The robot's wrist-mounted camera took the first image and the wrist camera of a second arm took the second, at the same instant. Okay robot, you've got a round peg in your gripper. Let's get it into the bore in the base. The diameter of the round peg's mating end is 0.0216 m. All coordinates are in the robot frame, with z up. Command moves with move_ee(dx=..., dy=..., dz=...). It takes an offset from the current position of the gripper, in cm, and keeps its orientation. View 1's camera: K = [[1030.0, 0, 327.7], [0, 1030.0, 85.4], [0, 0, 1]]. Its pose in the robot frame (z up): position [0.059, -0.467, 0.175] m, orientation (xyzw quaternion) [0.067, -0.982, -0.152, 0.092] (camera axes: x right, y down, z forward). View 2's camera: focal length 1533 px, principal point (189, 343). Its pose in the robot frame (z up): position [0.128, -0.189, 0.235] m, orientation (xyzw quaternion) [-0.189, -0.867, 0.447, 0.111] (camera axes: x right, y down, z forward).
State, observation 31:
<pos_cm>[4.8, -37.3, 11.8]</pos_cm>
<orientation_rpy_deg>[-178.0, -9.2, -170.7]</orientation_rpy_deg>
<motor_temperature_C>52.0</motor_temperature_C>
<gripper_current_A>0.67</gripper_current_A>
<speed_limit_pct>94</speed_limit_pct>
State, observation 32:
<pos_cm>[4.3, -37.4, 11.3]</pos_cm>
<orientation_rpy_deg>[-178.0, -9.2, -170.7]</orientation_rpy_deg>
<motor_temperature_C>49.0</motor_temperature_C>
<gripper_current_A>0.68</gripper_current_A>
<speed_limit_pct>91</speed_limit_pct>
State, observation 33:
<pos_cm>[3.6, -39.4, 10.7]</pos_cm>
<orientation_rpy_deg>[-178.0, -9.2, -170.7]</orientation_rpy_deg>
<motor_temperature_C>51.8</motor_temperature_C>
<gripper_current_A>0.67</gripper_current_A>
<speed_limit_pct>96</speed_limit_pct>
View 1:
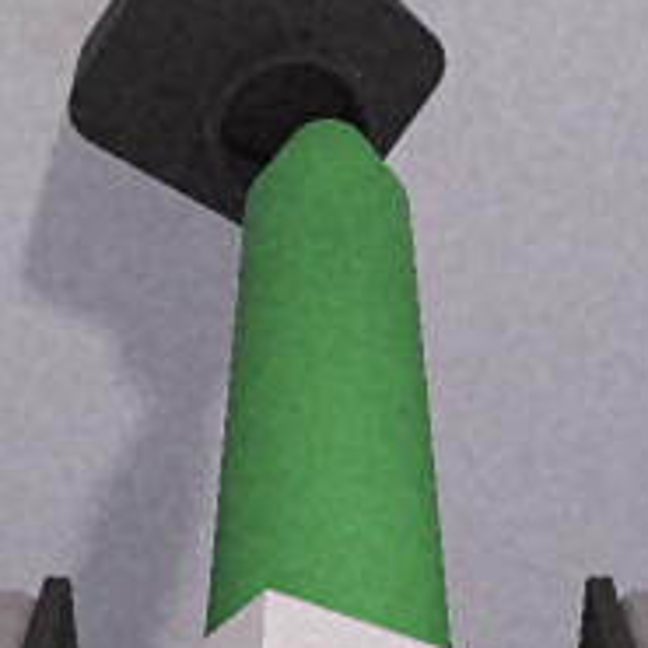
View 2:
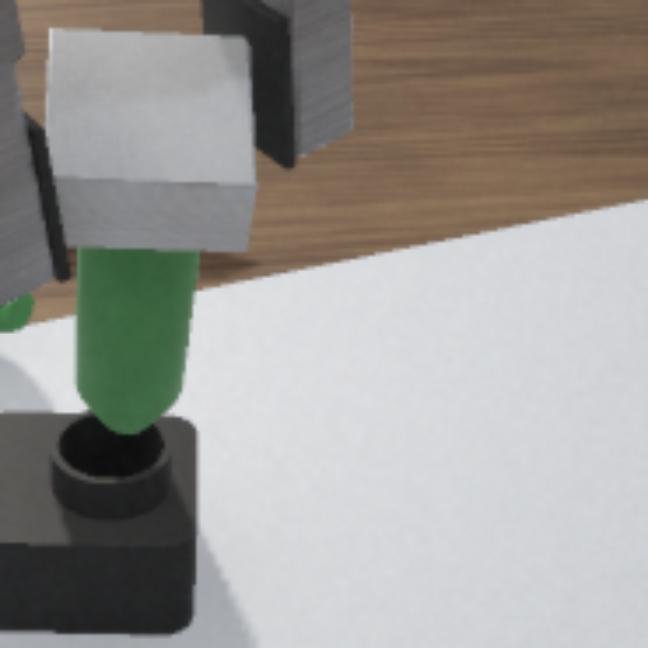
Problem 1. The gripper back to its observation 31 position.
move_ee(dx=1.2, dy=2.1, dz=1.1)

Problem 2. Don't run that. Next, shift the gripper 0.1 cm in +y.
move_ee(dx=0.0, dy=0.1, dz=0.0)

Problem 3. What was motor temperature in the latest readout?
51.8 C
